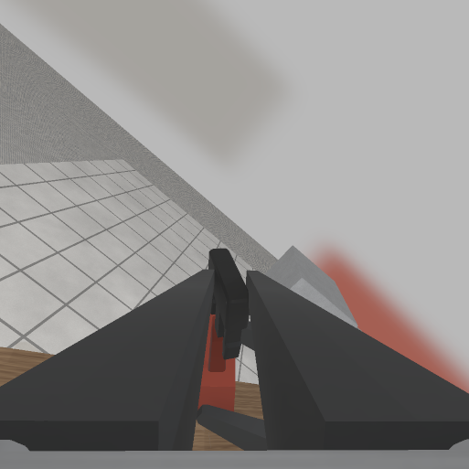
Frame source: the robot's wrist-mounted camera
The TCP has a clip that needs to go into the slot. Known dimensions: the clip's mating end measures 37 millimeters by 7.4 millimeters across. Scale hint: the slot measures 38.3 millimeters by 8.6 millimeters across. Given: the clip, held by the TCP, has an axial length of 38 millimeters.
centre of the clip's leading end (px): (223, 331)
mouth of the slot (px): (218, 340)
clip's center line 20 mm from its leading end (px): (225, 301)
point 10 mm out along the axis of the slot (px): (218, 327)
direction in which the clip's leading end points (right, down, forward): [-0.09, 0.88, 0.46]
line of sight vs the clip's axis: 44°
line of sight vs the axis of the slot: 43°
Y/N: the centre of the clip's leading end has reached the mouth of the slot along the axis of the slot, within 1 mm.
no
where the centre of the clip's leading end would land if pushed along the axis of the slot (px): (222, 347)
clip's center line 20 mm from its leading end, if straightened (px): (224, 300)
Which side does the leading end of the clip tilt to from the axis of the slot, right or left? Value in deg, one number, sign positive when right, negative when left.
-2
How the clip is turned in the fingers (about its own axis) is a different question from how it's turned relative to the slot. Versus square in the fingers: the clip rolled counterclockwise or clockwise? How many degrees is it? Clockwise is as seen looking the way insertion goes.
15° counterclockwise
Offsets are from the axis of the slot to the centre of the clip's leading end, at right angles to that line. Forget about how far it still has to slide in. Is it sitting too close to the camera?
Yes
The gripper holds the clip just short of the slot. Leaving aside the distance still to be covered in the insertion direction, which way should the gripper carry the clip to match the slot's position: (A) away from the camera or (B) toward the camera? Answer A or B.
A
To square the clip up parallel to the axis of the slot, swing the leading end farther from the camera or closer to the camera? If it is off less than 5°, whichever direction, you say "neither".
neither
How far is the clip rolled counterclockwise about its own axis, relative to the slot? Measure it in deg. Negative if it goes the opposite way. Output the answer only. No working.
+15
